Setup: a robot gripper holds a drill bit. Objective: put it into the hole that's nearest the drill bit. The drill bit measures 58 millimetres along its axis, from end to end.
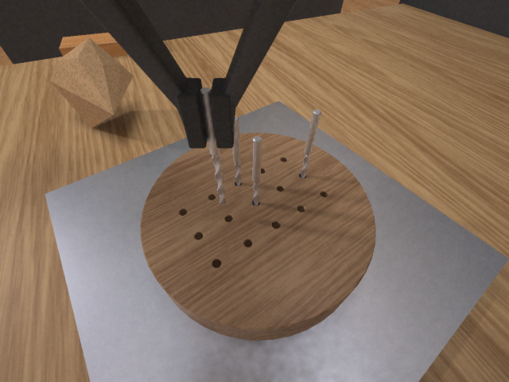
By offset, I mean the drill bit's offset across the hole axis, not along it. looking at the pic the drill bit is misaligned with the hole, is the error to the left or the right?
to the left
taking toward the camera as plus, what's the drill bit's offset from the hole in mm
-2 mm
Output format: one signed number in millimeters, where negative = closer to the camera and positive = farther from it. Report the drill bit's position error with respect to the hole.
2
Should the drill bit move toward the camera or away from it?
toward
